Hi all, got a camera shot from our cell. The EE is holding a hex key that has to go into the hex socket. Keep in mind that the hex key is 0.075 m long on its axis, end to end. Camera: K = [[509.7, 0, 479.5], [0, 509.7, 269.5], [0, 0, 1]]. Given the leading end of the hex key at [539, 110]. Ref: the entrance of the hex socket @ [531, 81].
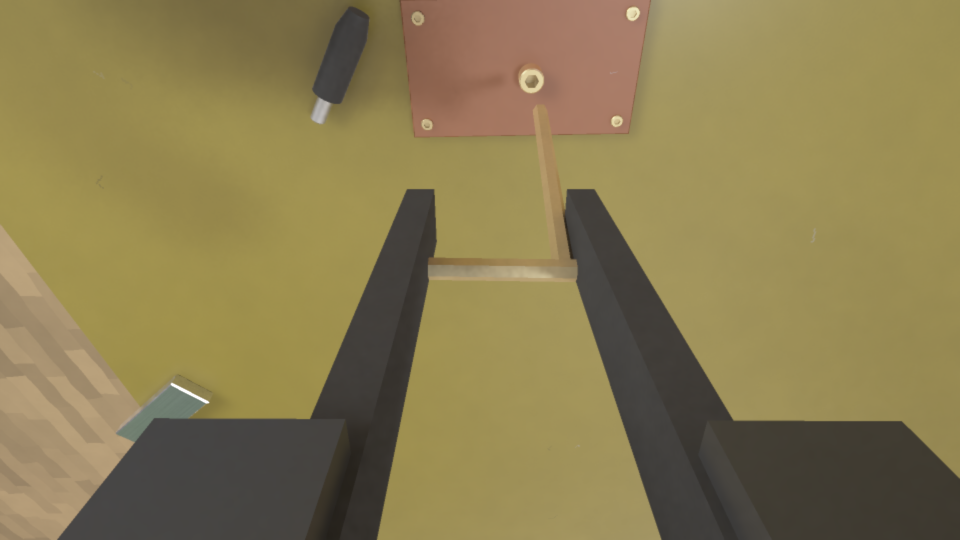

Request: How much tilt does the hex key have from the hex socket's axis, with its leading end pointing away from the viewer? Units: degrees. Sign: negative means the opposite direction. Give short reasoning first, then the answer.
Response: If it were straight, the hex key would be seen about 21° from end-on
It's seen about 24° from end-on
Its rear end leans 24 - 21 = 3° away from the viewer, so its leading end points toward the viewer
So: -3
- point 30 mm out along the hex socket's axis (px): [539, 115]
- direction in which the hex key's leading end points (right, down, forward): [0.03, -0.65, 0.76]
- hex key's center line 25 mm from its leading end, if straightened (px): [548, 146]
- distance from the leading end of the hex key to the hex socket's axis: 0.5 mm
